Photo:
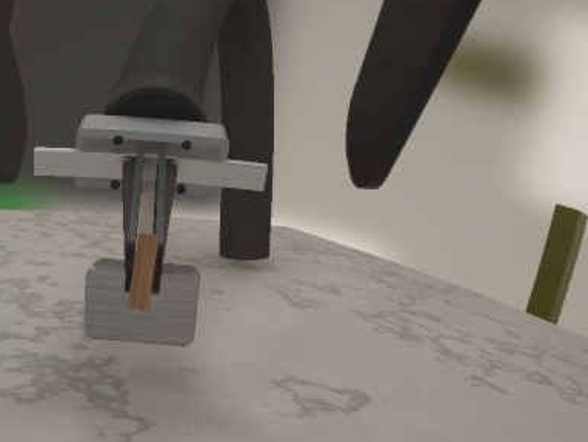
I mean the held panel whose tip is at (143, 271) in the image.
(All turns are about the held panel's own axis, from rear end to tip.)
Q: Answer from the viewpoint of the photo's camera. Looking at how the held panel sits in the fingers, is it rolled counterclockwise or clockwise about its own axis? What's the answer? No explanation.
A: clockwise
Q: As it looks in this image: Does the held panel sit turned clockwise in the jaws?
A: yes
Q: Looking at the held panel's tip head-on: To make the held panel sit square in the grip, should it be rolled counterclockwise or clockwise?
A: counterclockwise
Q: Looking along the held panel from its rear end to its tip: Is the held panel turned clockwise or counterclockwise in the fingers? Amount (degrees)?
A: counterclockwise, 5 deg
